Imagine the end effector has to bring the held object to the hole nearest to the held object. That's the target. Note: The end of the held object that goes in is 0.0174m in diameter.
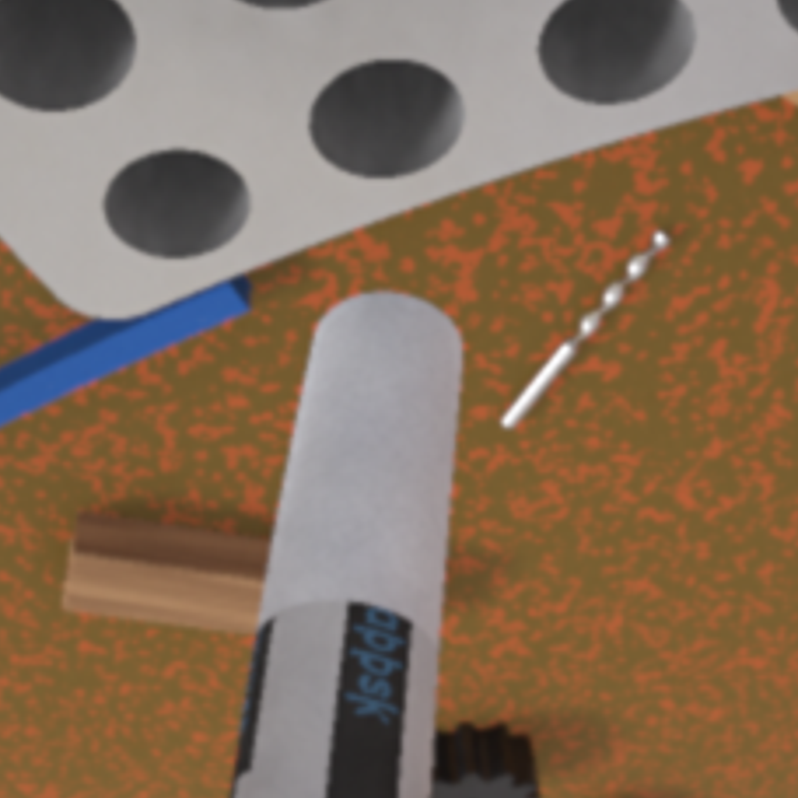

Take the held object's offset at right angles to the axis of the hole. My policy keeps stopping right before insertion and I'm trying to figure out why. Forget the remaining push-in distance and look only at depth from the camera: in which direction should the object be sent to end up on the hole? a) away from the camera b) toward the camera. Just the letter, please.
b
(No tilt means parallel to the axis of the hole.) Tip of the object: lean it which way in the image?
Left
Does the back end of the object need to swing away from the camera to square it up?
Yes
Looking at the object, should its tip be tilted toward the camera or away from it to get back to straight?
toward
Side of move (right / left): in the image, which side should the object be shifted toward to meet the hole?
Right
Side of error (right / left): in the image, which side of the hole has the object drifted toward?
Left
